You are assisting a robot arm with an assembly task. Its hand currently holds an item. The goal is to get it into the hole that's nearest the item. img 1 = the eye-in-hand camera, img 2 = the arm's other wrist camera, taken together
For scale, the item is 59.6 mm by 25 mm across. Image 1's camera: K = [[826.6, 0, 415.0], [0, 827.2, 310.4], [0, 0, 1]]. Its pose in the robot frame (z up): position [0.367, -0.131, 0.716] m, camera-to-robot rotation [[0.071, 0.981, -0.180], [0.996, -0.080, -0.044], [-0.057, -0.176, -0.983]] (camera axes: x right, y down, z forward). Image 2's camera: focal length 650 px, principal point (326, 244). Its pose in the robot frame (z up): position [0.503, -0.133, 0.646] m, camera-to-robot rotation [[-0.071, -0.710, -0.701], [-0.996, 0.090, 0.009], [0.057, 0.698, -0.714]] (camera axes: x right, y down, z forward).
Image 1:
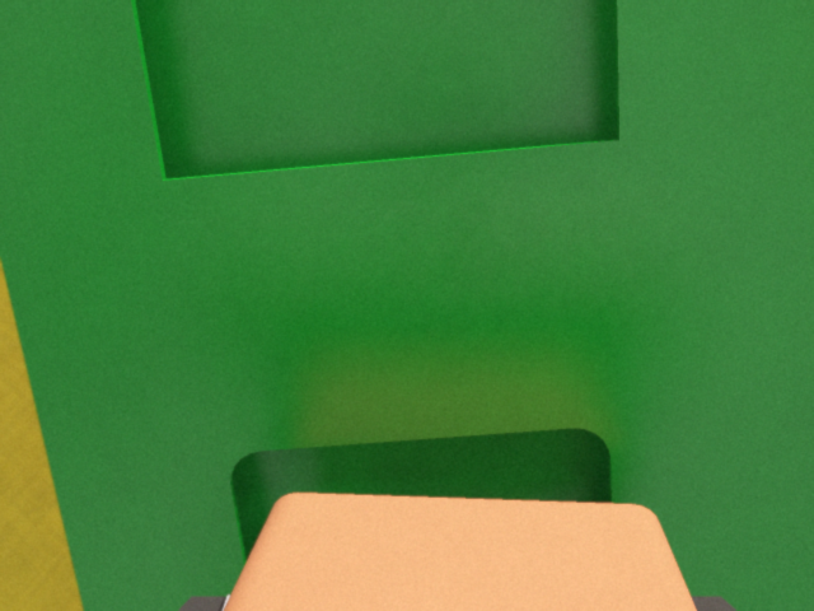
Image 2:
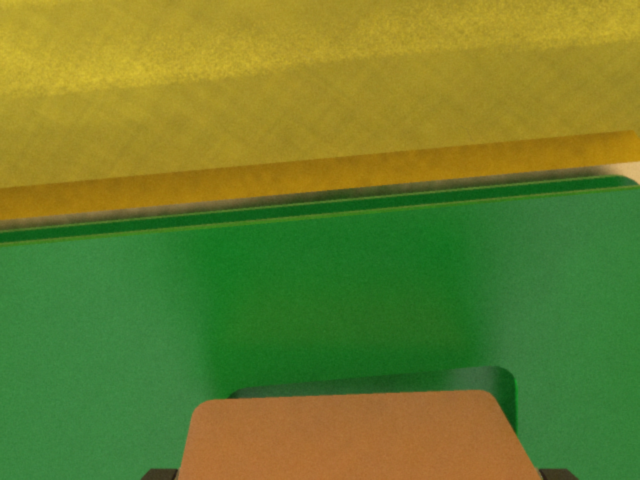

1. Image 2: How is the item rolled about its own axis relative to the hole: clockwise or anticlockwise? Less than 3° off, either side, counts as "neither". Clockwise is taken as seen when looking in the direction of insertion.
clockwise
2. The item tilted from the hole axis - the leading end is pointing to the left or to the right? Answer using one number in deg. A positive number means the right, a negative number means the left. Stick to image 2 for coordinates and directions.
-3
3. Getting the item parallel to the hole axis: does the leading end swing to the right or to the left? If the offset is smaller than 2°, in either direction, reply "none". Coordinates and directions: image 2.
right
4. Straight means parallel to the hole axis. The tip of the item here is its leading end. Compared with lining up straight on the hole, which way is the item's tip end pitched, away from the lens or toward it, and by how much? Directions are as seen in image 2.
Toward the lens, 2°
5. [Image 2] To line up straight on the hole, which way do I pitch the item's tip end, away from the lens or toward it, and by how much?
Away from the lens, 2°
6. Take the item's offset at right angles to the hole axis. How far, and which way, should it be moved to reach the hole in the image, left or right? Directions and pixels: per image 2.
5.8 mm right
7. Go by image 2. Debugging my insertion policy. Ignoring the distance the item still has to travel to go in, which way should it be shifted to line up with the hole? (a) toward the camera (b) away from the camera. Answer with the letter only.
b
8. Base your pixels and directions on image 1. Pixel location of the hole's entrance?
(422, 516)
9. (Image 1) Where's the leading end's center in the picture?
(461, 569)
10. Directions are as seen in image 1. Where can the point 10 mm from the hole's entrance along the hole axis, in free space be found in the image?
(422, 549)
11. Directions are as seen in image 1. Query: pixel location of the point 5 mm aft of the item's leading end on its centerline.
(461, 587)
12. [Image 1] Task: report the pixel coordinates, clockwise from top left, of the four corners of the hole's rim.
(225, 453), (609, 425), (613, 576), (249, 599)
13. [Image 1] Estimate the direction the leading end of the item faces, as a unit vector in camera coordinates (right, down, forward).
[0.07, -0.26, 0.96]
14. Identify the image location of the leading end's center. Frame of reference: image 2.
(346, 447)
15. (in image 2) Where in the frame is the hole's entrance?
(372, 434)
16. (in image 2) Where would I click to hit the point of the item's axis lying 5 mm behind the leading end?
(348, 463)
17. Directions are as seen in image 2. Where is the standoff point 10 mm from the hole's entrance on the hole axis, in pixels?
(376, 463)
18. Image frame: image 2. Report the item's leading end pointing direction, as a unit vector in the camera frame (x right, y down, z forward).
[-0.07, -0.33, 0.94]
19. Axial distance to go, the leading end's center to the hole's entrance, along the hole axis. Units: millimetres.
9.8 mm
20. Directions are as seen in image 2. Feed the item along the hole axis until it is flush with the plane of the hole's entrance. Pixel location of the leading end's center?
(343, 419)
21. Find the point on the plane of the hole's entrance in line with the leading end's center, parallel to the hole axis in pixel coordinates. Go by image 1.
(459, 535)
